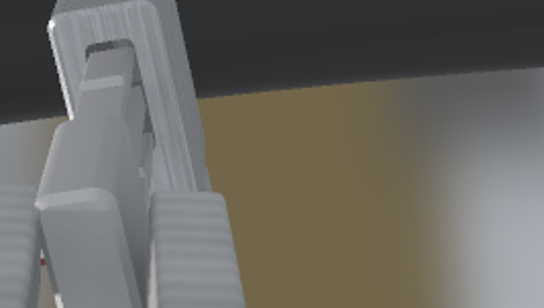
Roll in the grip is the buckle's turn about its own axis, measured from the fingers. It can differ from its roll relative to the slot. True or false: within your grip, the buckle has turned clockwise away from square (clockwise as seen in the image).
False
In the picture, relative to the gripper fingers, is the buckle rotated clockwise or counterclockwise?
It's rotated counterclockwise.
